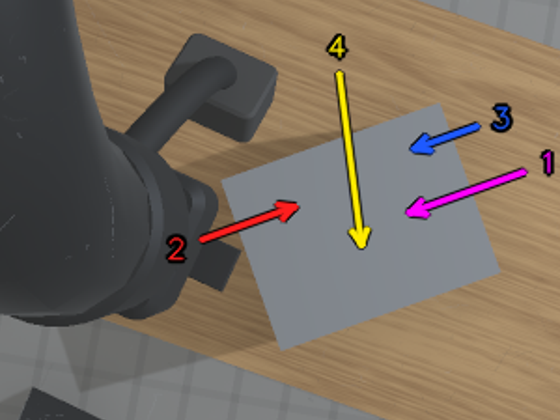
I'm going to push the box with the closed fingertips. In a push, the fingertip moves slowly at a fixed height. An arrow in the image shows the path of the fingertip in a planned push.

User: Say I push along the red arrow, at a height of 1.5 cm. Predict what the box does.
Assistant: It slides, and turns clockwise by about 10° (seen from above).
